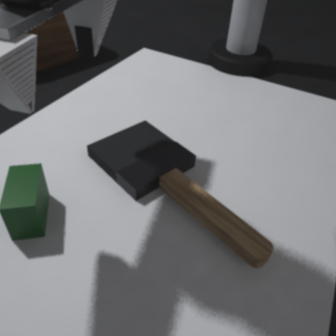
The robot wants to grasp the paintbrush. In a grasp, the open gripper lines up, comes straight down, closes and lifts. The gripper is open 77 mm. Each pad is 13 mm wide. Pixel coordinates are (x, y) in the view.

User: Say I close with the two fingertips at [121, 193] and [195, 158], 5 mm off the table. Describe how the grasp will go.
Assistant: It's held firmly, and lifts cleanly.
